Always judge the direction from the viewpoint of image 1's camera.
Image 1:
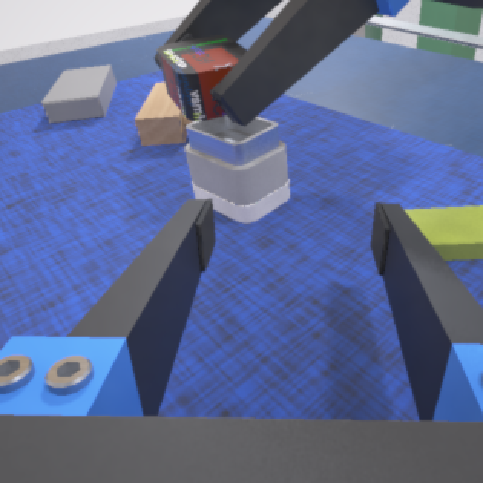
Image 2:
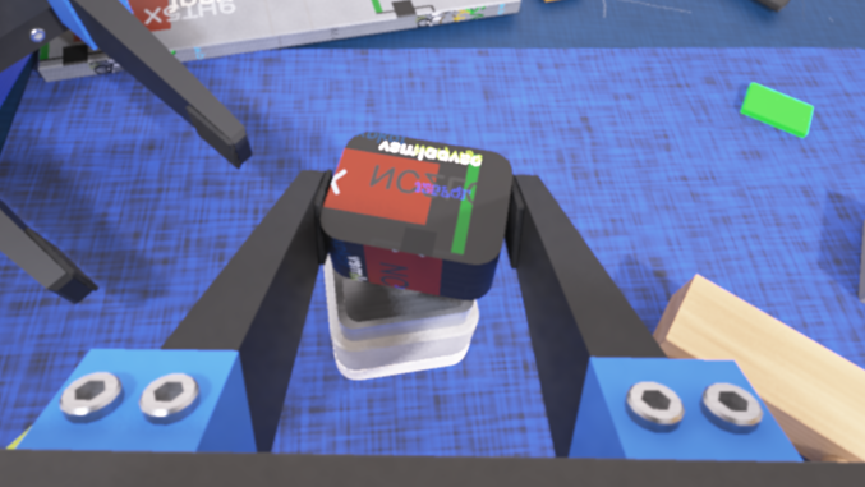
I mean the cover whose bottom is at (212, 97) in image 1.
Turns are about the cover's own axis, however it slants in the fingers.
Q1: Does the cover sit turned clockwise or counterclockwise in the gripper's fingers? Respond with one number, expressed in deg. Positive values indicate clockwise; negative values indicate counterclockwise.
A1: 11
